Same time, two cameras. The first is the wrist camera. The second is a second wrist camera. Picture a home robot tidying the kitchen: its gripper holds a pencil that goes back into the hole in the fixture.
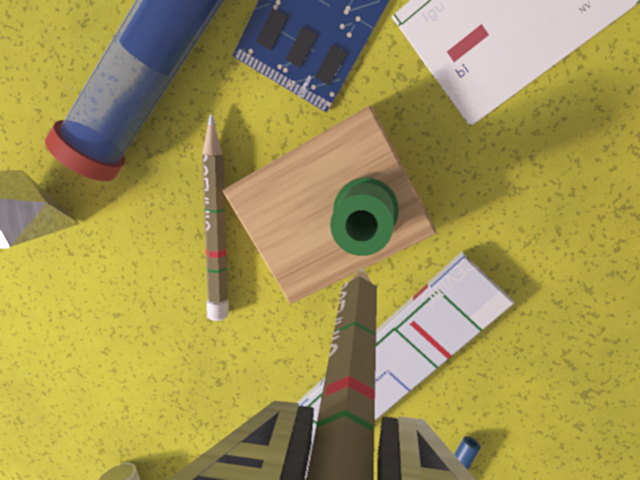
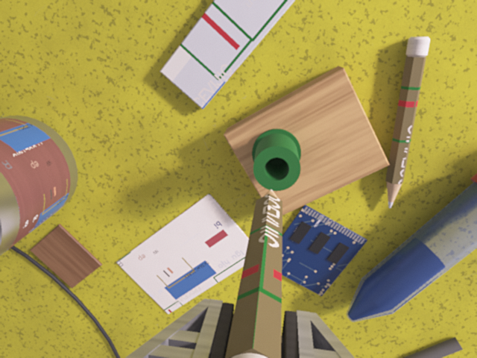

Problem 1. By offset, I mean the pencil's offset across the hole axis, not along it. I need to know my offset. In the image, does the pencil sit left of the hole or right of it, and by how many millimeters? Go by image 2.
Left of it, 2 mm

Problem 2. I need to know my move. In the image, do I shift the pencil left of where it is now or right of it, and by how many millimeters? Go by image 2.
Right of it, 2 mm

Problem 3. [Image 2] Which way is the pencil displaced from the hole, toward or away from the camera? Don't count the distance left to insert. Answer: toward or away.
toward

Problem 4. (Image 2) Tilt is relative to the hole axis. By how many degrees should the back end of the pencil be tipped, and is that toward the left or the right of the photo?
2°, toward the right.

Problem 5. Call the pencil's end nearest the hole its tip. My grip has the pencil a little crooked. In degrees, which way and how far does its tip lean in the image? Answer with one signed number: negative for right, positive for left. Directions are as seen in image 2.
-2°

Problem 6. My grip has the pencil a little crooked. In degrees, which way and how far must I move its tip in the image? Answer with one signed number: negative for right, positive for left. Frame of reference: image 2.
2°

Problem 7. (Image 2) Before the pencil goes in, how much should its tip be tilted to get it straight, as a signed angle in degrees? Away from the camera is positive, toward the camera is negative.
-3°
